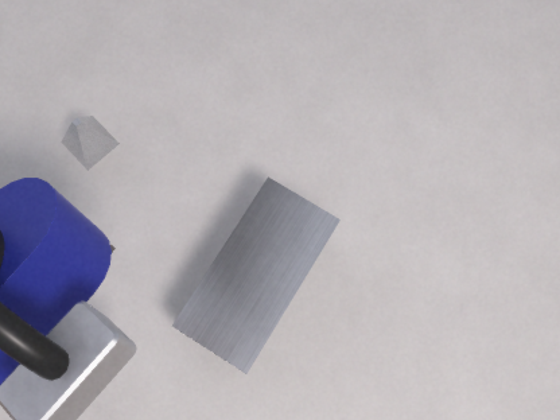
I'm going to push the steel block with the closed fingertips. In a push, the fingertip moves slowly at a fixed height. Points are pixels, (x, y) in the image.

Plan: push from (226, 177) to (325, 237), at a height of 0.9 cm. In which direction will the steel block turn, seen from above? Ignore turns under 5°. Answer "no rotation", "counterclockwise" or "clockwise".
clockwise
